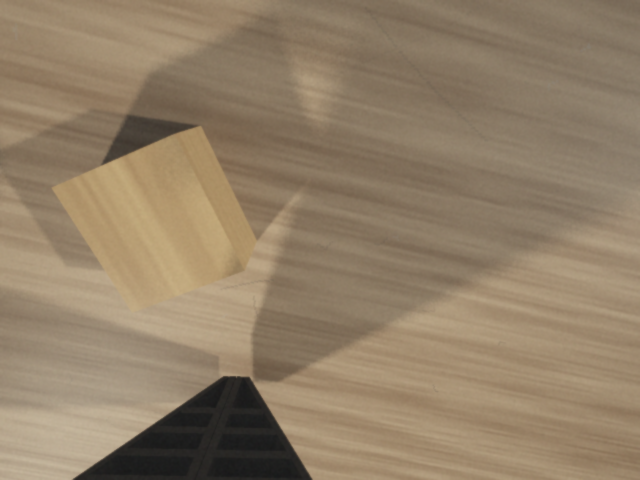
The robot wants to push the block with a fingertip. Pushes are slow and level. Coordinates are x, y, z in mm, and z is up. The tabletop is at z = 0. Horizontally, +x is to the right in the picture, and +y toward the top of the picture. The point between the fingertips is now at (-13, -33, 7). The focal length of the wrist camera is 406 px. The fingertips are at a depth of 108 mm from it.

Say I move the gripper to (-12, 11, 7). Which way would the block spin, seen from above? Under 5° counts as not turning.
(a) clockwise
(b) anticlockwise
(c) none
b

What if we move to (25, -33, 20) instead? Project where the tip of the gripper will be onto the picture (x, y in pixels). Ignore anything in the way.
(384, 438)

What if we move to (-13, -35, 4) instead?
(240, 398)
